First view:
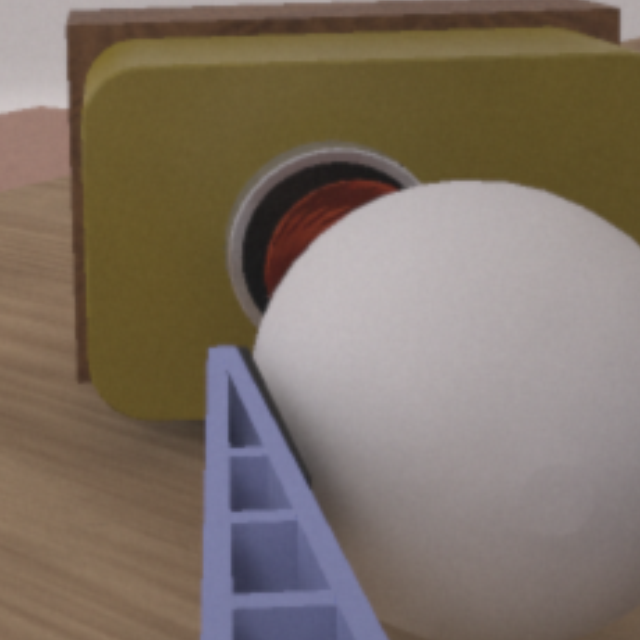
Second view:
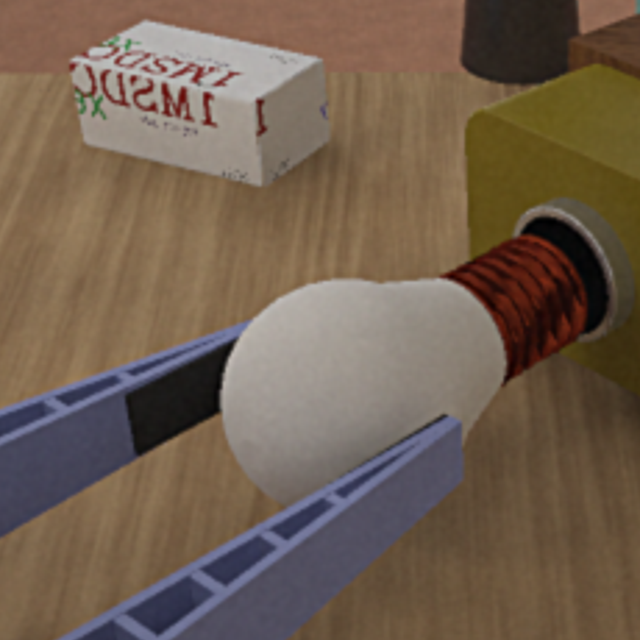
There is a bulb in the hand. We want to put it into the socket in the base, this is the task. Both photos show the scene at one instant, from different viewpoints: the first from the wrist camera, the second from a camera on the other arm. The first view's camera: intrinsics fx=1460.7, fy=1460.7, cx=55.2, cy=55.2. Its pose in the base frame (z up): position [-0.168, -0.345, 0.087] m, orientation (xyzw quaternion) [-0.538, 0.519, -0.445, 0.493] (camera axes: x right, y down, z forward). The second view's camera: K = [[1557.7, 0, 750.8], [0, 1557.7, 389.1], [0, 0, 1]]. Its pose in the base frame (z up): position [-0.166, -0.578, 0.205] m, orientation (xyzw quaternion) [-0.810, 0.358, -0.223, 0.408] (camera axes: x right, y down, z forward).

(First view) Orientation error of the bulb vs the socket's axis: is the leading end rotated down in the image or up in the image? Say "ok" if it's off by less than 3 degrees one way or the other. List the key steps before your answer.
Leading end at (354, 268)
50 mm back along its center line: (462, 391)
If it were straight, that would be at (436, 394)
The difference has a component of 3.1 px up in the image
At about 9.34 px/mm, that's 3.1 / 9.34 = 0.3 mm
Its back end leans asin(0.3 / 50) = 0° that way
Final answer: ok
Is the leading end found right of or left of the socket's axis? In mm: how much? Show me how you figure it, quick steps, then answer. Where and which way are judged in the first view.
Leading end at (354, 268), socket at (338, 256)
Gap along the axis ≈ 6.5 mm
Pushed straight in, it lands at (346, 256)
Its miss has a component of 8.7 px right
Scale that way ≈ 7.09 px/mm
Offset = 8.7 / 7.09 = 1.2 mm
Final answer: Right, 1.2 mm
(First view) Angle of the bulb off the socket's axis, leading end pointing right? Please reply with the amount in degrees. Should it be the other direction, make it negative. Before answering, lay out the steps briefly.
Leading end at (354, 268)
50 mm back along its center line: (462, 391)
If it were straight, that would be at (436, 394)
The difference has a component of 25.5 px right
At about 9.75 px/mm, that's 25.5 / 9.75 = 2.6 mm
Its back end leans asin(2.6 / 50) = 3° that way, so its leading end points left
Final answer: -3
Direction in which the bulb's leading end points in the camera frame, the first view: [-0.02, -0.11, 0.99]
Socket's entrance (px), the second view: (561, 276)
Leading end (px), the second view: (544, 289)
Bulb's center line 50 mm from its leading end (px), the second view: (367, 390)
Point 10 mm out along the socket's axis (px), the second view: (528, 293)
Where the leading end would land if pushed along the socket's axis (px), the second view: (565, 278)
